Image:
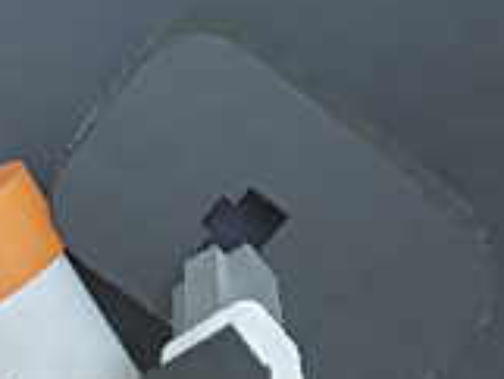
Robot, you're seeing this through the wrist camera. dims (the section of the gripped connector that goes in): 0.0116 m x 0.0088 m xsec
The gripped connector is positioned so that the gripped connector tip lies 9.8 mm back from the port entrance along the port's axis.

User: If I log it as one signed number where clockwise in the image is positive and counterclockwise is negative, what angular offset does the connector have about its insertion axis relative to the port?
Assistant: 17°
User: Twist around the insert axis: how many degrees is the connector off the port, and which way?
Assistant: 17°, clockwise
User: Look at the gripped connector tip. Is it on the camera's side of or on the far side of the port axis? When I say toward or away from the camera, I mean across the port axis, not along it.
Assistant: Far side
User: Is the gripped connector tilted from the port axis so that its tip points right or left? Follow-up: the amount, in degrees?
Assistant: 5° left
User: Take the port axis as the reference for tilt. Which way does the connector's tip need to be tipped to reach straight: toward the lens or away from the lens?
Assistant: Away from the lens, by 8°.
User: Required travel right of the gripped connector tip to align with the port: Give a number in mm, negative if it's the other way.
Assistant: +1.9
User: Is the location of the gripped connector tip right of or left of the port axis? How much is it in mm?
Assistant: 1.9 mm left
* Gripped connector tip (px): (224, 281)
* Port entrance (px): (243, 233)
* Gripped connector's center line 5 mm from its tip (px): (226, 304)
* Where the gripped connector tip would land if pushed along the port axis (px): (227, 252)
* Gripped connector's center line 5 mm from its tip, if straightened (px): (223, 298)
